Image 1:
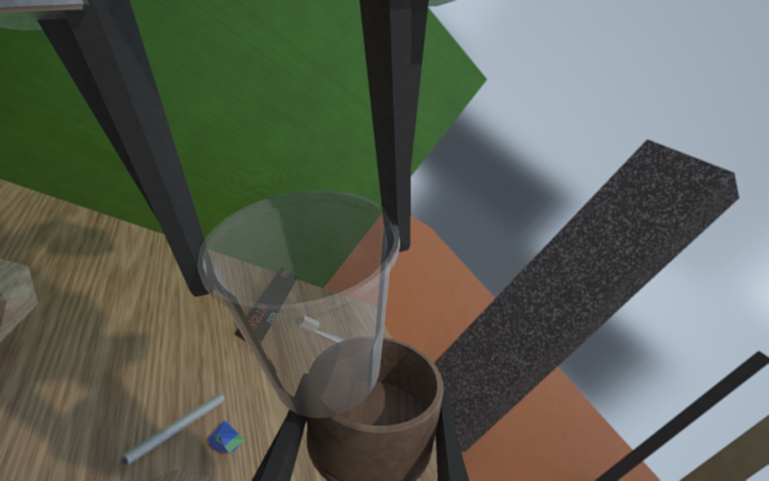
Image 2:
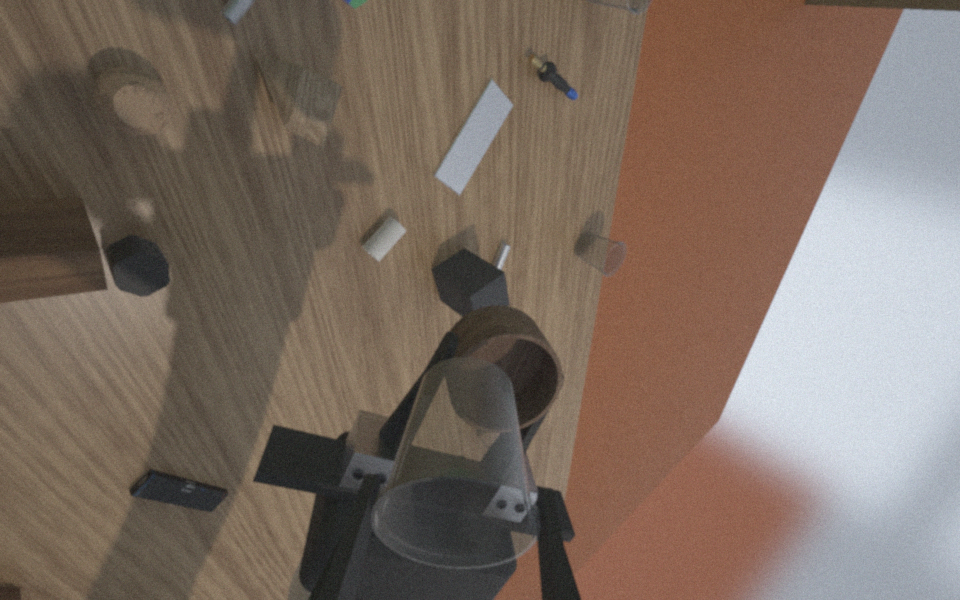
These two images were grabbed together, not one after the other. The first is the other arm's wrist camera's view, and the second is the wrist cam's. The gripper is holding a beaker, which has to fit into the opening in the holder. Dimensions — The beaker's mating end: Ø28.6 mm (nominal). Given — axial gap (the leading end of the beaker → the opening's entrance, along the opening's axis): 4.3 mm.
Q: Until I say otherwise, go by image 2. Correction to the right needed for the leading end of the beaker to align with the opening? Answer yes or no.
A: Yes
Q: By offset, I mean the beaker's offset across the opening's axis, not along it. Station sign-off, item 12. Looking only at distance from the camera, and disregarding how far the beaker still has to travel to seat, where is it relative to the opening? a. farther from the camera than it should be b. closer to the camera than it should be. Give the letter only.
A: b
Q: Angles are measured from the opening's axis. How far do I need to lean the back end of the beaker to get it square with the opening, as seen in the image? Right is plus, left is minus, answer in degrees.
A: 15°
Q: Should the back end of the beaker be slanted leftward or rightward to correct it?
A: It should be slanted rightward.
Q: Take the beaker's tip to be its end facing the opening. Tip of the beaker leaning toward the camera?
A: Yes
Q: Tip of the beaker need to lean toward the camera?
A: No
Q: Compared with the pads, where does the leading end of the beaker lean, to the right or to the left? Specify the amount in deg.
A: 0°
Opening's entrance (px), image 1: [376, 375]
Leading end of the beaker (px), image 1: [327, 366]
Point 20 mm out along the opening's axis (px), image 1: [382, 314]
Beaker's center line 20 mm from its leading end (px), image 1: [317, 315]
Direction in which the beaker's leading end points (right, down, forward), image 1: [0.03, 0.81, 0.59]
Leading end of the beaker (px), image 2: [466, 391]
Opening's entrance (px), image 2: [507, 385]
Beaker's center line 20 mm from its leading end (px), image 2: [462, 445]
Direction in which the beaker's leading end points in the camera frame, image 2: [0.04, -0.57, 0.82]
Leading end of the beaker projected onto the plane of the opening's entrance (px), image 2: [464, 383]
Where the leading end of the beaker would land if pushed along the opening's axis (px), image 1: [326, 379]
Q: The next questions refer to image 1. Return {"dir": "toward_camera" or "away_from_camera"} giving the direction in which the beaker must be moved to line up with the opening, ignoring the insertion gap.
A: {"dir": "away_from_camera"}
